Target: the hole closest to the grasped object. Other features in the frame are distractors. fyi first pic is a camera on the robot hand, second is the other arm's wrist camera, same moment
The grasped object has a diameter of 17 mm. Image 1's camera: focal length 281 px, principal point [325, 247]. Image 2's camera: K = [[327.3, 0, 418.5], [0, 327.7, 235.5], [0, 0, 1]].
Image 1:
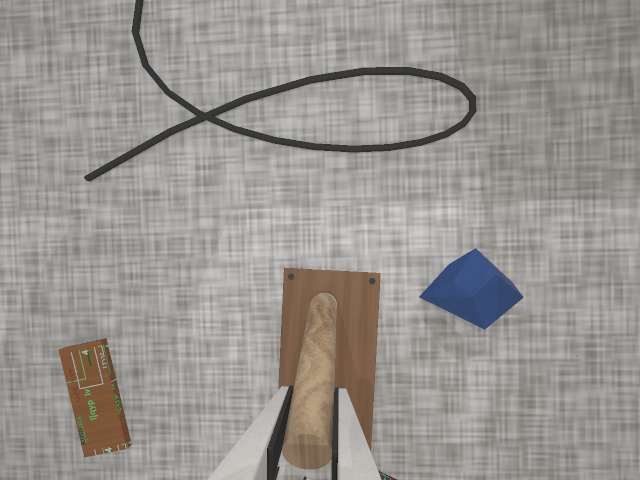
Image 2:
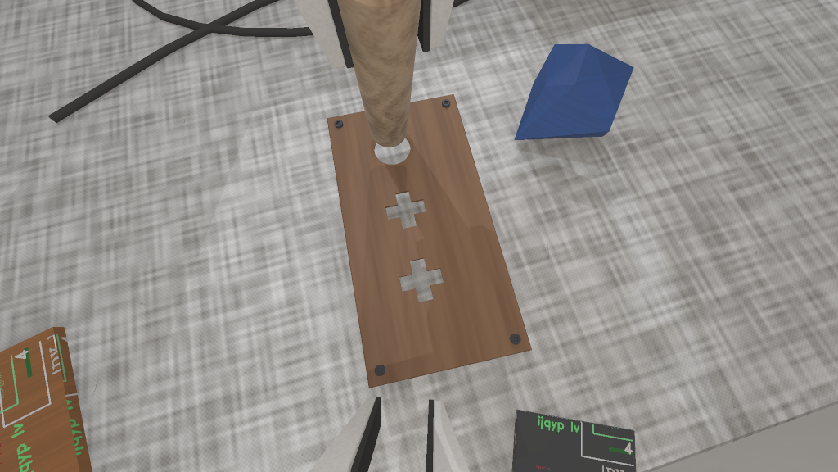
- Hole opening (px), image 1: [324, 305]
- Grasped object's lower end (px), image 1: [323, 305]
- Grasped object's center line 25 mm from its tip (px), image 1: [320, 329]
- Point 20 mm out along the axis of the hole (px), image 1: [322, 313]
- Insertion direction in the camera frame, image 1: [0.05, -0.02, 1.00]
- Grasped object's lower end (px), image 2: [388, 128]
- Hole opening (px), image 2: [392, 147]
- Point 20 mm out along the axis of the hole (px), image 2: [387, 121]
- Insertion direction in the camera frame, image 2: [0.01, 0.31, 0.95]
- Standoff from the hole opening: 11.2 mm
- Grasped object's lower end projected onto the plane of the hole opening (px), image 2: [390, 142]
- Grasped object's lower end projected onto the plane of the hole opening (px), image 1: [324, 301]

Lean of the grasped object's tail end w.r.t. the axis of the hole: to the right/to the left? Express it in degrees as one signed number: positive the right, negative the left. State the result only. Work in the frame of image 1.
0

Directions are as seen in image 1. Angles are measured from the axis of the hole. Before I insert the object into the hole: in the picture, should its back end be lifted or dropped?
Lifted

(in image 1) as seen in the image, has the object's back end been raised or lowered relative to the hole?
it's been lowered.

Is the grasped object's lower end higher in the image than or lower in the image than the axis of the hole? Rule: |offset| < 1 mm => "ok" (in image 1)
Higher

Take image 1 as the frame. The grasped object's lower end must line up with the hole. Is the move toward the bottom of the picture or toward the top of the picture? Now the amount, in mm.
Down, 2.7 mm

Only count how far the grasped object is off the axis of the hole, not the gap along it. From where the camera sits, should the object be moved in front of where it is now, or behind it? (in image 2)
in front
